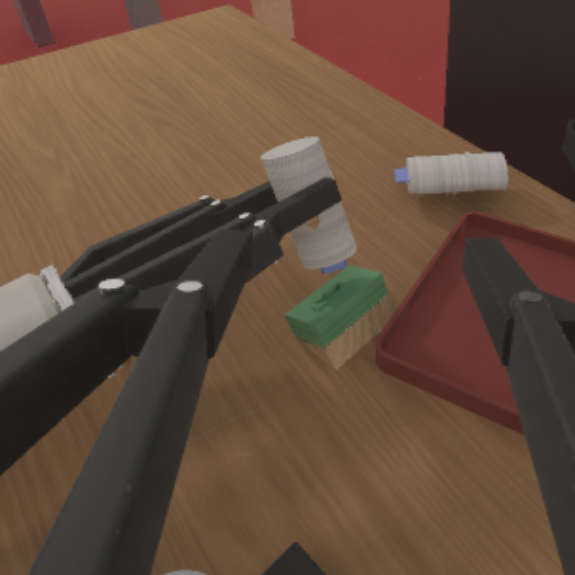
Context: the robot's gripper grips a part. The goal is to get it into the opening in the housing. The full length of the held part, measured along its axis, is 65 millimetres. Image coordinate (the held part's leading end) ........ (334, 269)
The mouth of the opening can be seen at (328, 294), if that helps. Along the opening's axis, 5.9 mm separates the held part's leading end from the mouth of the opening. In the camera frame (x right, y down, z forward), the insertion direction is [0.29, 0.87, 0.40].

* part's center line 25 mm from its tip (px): (318, 225)
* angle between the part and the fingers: 90 degrees
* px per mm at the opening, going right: 2.1
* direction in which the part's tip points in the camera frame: [0.28, 0.87, 0.40]
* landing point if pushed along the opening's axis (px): (338, 279)
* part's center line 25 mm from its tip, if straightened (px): (318, 225)
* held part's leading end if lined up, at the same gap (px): (324, 284)

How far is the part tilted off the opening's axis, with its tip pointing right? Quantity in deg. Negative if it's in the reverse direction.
0

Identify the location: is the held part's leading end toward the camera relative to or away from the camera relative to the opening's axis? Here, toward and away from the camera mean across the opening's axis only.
away

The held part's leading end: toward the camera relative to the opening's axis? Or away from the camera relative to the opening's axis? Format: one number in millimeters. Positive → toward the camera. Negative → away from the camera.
-10.5

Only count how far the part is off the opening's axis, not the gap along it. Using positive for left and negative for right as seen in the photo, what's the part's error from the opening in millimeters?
-7.0 mm

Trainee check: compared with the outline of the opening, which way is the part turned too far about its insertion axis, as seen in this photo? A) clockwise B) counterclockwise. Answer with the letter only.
A

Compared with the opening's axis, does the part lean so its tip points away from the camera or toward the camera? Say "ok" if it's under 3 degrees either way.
ok
